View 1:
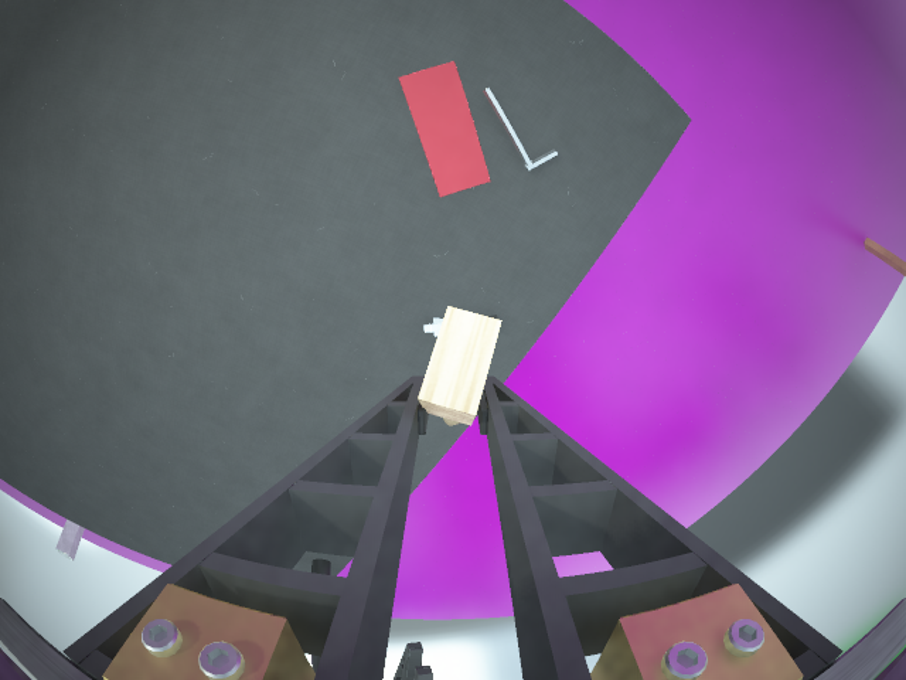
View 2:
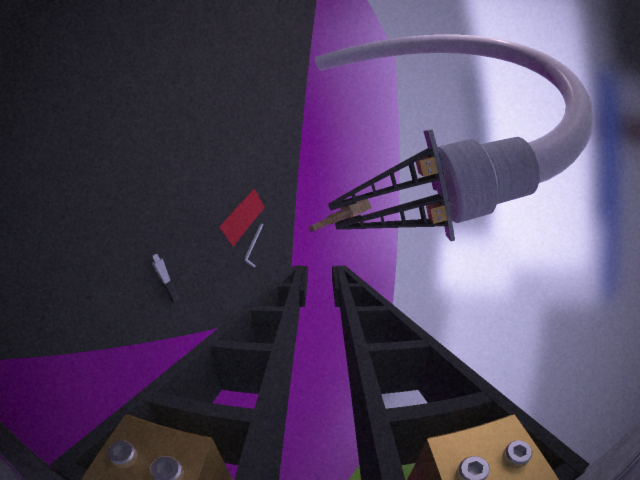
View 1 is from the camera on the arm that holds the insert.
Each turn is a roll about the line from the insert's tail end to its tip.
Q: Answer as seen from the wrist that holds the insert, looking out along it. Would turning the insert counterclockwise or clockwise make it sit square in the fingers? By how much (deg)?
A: Counterclockwise, 16 deg
